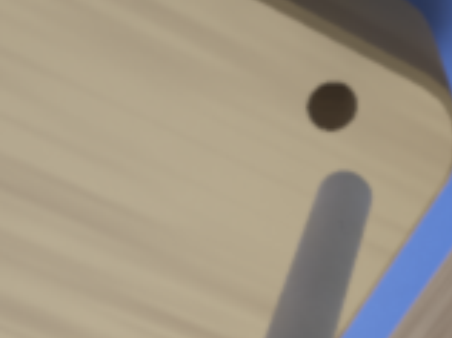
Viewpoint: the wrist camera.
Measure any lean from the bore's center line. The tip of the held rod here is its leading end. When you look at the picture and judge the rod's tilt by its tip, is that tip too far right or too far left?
The tip is too far right.
